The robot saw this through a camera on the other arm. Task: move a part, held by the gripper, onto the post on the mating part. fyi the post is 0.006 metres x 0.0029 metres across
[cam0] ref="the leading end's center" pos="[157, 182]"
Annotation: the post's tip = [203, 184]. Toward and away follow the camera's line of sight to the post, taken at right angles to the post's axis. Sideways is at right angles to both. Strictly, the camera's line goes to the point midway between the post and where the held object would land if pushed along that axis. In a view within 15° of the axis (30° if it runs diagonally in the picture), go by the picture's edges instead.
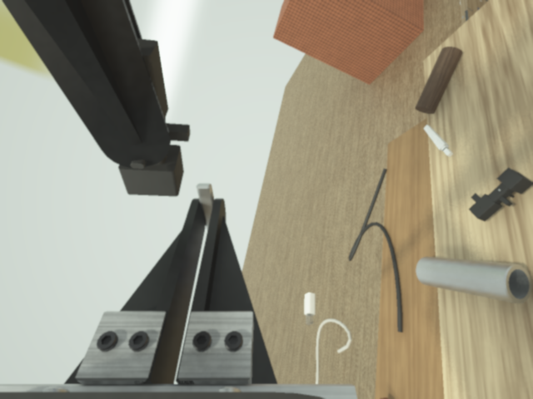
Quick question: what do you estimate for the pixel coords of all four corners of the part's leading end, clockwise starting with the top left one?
[137, 168], [184, 170], [178, 197], [126, 195]

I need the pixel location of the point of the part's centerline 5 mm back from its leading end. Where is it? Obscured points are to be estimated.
[154, 171]

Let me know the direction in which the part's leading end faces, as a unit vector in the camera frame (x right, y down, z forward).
[-0.11, 0.67, 0.73]

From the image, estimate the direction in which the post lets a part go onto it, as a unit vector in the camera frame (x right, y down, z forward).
[0.00, 0.67, 0.74]

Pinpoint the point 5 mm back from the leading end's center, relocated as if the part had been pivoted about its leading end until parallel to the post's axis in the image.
[153, 171]

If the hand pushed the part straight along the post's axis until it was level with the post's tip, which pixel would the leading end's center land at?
[162, 197]

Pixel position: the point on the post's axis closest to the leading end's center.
[200, 169]

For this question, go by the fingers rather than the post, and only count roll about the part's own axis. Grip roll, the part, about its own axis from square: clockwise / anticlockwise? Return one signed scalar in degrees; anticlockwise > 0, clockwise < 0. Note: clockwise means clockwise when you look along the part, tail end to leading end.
-16

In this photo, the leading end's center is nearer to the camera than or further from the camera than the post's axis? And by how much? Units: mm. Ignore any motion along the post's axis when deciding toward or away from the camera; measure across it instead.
nearer, 1 mm

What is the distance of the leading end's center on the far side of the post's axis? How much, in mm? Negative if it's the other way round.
-1

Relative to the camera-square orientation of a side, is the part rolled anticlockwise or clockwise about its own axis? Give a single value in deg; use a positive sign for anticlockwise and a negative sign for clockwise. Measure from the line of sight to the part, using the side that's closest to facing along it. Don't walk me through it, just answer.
-20
